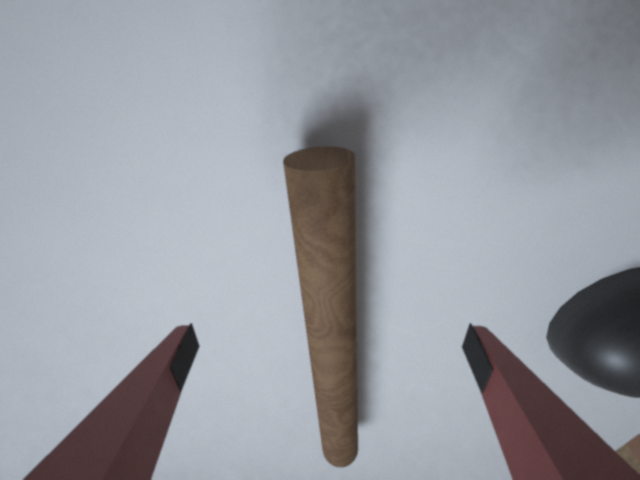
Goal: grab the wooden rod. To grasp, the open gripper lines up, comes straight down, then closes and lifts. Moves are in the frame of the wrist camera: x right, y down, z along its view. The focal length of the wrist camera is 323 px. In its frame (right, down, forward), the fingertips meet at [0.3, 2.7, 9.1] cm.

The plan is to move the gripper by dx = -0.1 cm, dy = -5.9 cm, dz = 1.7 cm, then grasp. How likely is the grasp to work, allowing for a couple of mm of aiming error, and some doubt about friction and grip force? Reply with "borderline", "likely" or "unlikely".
borderline
